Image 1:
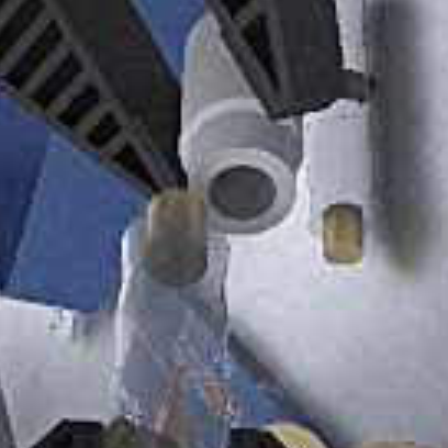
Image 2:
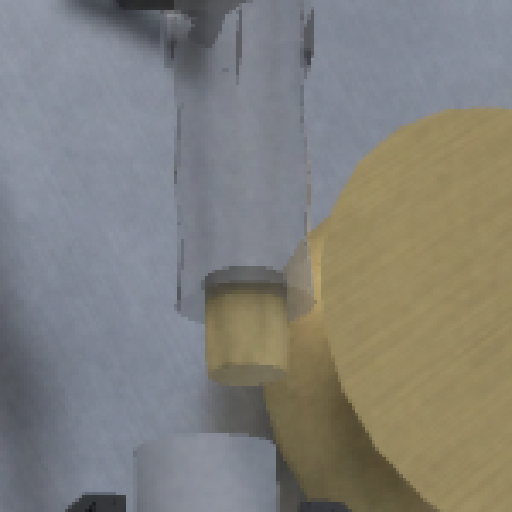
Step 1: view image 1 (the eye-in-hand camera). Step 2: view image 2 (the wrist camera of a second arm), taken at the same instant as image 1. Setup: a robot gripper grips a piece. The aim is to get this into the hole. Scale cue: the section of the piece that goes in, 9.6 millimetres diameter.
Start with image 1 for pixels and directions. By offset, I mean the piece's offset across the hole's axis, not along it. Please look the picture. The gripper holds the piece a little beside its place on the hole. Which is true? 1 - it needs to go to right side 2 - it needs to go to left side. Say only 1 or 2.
1
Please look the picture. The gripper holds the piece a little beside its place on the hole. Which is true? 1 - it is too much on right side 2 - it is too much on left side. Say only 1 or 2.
2
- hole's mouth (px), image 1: (242, 193)
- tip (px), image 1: (177, 212)
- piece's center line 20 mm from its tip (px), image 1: (173, 307)
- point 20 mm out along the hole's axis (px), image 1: (241, 283)
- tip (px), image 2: (247, 375)
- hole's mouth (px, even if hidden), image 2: (205, 449)
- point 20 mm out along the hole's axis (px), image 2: (200, 289)
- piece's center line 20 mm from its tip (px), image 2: (242, 206)
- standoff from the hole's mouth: 6.8 mm
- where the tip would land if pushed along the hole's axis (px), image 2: (249, 432)
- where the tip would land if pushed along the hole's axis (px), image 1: (179, 183)
